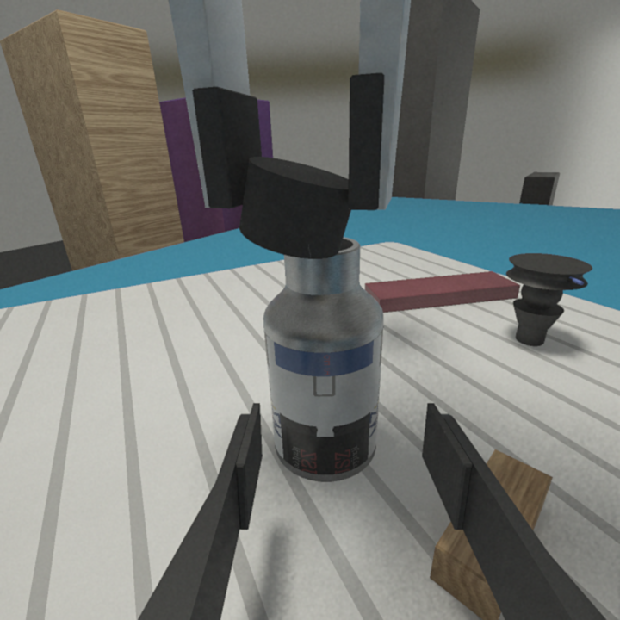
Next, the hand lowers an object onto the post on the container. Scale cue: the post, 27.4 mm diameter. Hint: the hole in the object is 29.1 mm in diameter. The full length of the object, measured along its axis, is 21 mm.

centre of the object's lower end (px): (290, 238)
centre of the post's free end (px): (321, 244)
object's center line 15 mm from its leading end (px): (300, 192)
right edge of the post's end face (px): (358, 242)
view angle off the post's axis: 75.9°
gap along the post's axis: 4.7 mm
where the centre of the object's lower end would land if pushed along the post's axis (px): (291, 251)

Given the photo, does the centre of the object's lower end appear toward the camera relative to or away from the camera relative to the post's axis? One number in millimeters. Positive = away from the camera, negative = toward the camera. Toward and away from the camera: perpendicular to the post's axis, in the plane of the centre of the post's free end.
-8.9

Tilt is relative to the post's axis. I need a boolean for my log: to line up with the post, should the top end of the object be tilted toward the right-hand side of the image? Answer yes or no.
no

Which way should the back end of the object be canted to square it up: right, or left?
It should be canted left.

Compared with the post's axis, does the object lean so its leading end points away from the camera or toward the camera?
away

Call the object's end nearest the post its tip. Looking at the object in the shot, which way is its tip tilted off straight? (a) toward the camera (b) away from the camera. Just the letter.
b
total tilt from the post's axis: 16.1°
